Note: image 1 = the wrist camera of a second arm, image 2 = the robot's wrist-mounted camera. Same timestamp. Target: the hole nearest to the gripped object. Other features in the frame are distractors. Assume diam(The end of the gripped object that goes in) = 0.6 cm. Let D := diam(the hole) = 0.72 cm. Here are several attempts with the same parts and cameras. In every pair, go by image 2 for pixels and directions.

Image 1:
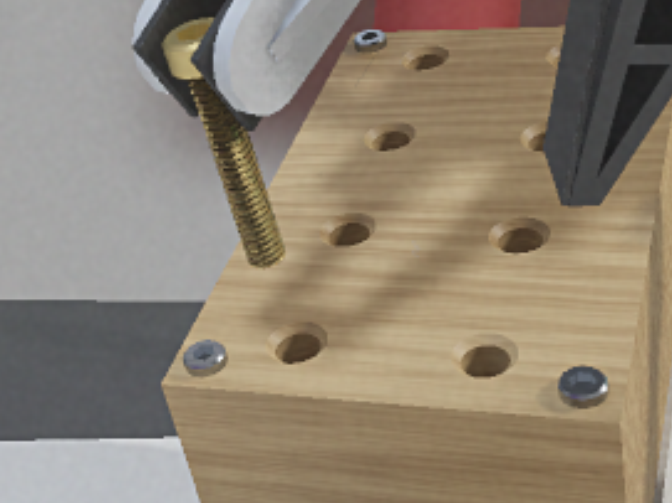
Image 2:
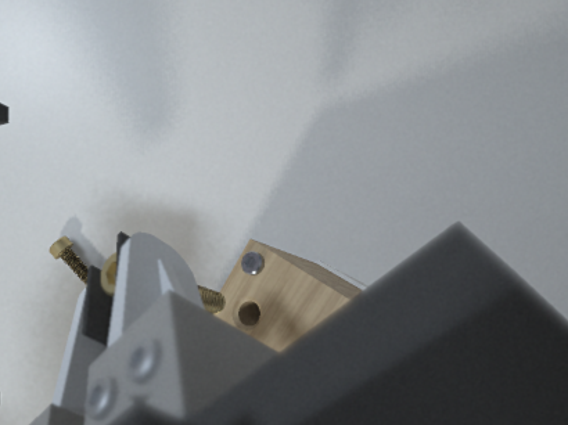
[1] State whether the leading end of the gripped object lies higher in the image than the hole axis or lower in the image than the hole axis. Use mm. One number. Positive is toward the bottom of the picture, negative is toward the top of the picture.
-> -1.2

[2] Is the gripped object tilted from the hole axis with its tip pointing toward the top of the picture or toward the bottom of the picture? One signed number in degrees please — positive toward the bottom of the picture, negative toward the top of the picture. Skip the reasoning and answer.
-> 3.4

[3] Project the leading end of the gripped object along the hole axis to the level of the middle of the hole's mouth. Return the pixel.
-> (250, 309)

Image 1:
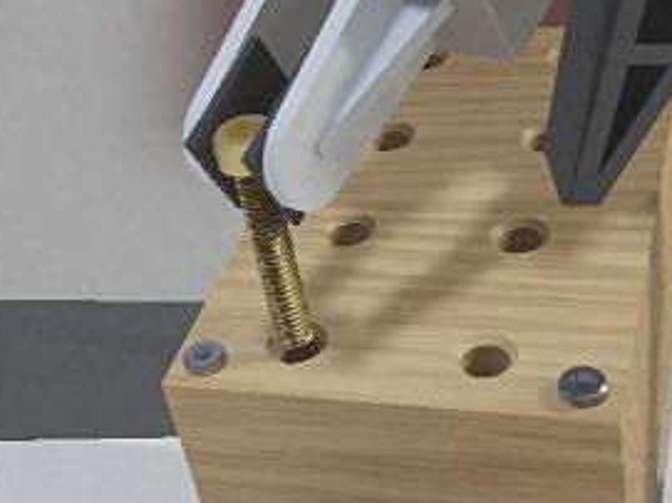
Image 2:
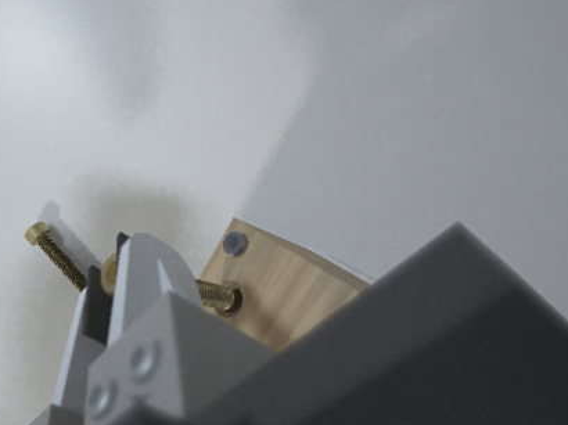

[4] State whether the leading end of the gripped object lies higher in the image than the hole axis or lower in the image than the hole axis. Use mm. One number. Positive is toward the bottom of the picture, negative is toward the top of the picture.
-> 0.0

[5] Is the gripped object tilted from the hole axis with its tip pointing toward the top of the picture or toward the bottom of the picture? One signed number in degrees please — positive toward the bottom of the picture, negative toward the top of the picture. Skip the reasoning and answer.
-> 0.0

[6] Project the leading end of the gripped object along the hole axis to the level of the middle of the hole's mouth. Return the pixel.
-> (228, 298)

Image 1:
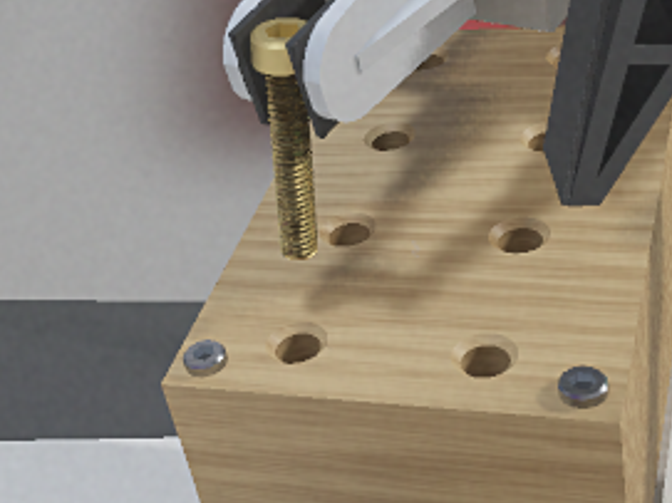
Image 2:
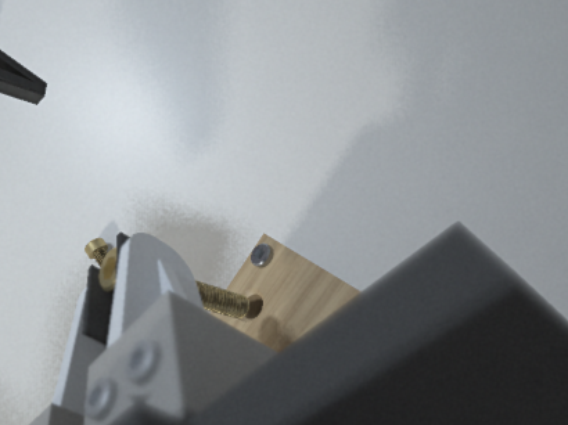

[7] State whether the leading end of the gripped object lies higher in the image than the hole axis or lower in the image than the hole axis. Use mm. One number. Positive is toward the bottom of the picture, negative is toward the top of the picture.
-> 1.5

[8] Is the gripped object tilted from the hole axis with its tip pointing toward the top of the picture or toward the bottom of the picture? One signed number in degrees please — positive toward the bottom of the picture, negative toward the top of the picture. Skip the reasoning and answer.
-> -7.1

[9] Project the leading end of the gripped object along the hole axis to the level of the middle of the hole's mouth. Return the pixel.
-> (269, 321)

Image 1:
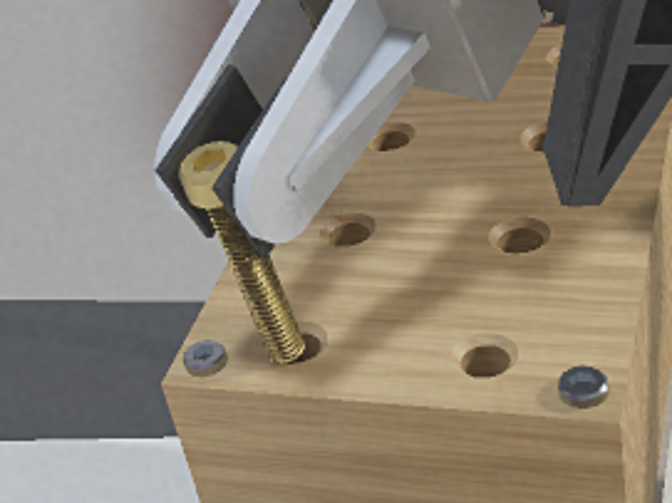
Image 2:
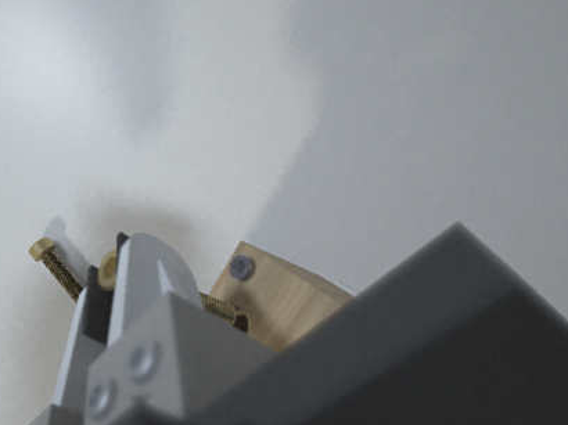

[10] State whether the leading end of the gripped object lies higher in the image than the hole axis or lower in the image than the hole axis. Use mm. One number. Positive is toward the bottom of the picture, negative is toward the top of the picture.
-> -1.6

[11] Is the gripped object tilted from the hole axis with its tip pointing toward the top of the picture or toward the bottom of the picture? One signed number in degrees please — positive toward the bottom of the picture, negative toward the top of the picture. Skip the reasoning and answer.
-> 5.6

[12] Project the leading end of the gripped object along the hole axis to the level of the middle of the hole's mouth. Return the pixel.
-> (228, 317)
